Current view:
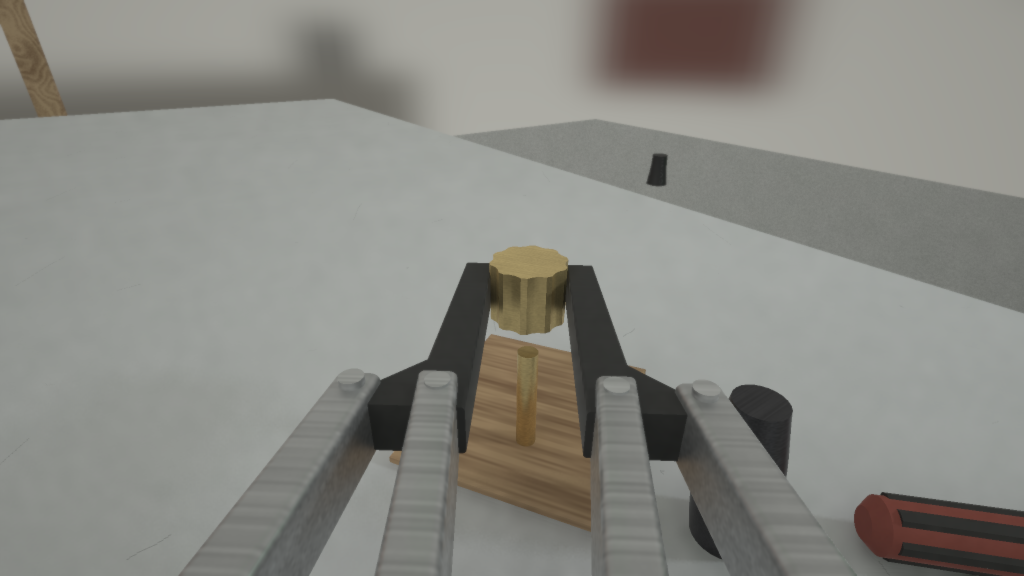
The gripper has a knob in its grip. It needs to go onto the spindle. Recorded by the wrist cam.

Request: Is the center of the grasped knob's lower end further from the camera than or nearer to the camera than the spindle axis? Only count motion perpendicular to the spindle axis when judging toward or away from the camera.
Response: Further
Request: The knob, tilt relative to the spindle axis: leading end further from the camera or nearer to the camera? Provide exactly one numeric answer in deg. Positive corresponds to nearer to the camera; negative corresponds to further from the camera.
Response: -1
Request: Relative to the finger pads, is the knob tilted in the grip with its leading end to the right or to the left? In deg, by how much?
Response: 0°
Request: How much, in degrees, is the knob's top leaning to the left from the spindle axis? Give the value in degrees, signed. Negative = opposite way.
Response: 0
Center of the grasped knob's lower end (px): [527, 314]
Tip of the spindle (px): [527, 351]
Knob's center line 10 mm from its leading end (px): [528, 283]
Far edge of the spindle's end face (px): [528, 345]
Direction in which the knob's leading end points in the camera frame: [-0.01, 0.88, 0.47]
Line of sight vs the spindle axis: 56°
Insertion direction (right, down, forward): [-0.01, 0.89, 0.46]
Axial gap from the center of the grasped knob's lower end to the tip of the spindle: 9 mm
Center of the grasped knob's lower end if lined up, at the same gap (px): [528, 324]
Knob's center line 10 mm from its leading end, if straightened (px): [528, 282]
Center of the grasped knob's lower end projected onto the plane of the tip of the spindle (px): [527, 341]
